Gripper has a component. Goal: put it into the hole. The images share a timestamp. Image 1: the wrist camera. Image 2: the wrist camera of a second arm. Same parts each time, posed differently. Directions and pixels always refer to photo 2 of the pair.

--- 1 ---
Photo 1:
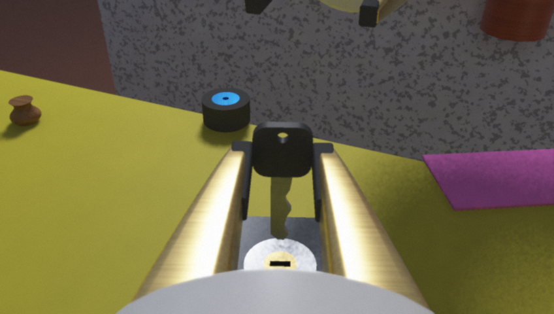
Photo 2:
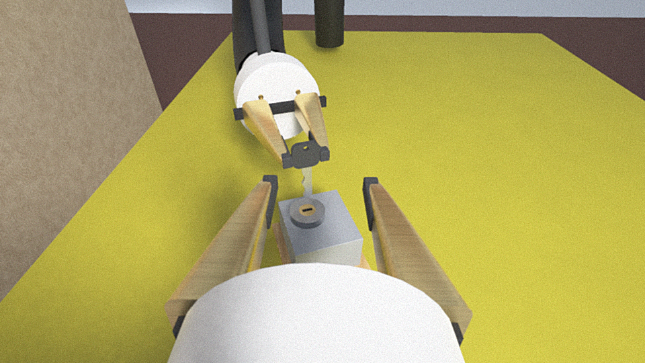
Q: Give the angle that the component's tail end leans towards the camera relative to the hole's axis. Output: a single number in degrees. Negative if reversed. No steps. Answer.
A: 0
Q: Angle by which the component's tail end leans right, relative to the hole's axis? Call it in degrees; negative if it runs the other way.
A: 0

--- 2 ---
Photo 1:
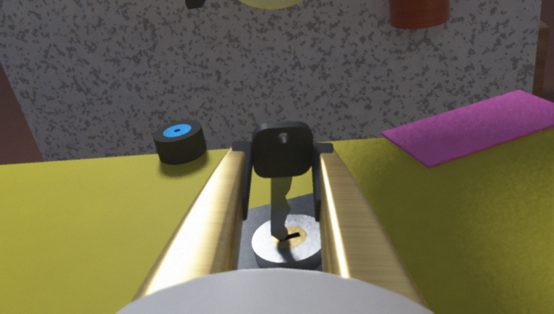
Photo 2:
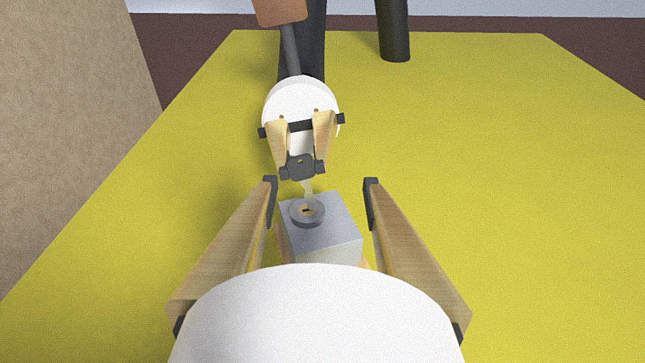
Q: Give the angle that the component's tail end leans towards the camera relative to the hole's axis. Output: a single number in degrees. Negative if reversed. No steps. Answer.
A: -6
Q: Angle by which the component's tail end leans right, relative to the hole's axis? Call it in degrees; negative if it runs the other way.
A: -10

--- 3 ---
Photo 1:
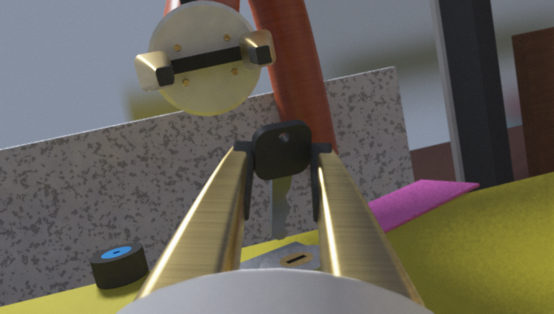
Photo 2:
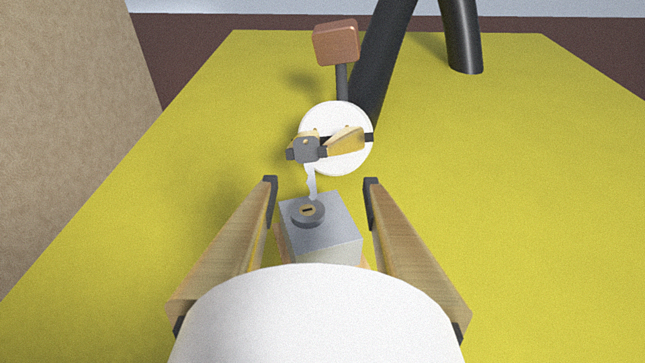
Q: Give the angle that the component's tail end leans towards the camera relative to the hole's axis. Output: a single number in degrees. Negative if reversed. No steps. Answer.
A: -28
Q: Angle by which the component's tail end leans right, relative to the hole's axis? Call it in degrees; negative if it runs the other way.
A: -5

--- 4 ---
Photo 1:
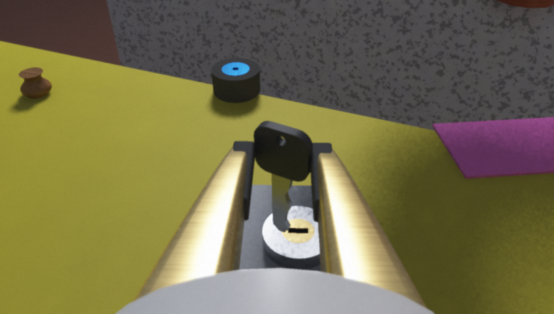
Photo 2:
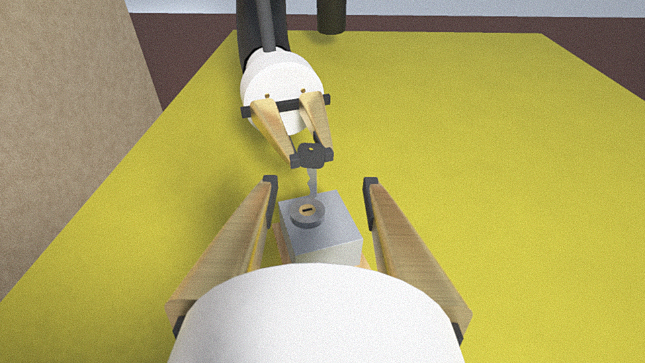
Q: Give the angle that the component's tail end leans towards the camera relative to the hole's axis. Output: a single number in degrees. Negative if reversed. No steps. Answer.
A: -3
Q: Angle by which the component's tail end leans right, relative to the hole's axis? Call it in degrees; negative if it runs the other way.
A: 0

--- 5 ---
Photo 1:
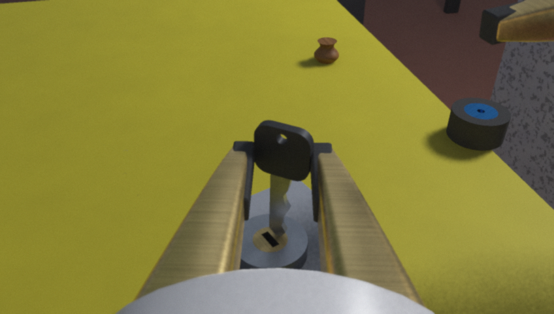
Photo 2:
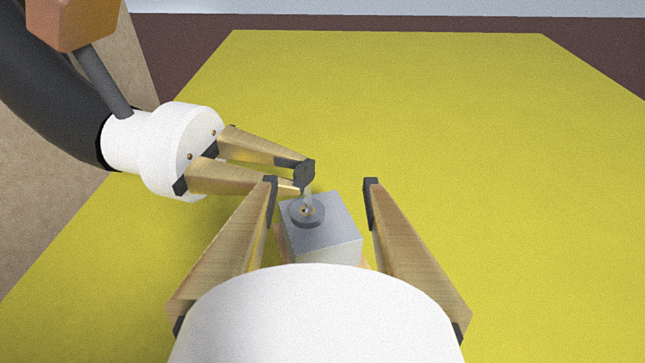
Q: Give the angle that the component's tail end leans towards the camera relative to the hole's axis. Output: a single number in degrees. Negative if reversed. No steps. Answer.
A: +1
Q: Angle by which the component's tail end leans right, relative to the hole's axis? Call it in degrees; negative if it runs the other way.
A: -3

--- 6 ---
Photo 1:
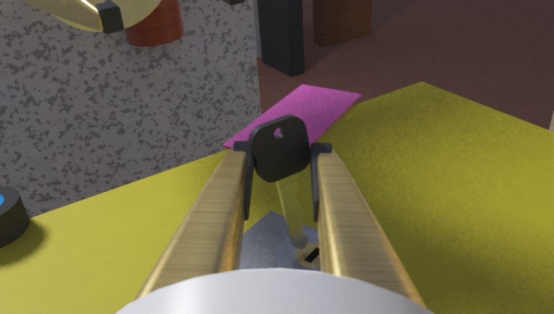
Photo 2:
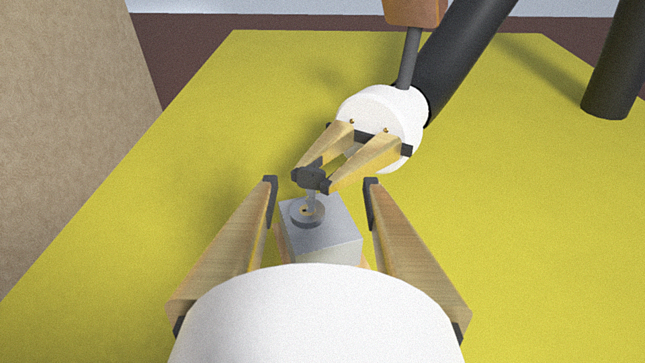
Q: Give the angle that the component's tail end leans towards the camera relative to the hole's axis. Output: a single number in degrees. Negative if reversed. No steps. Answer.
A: +10
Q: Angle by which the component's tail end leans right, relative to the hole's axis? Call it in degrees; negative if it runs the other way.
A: +2
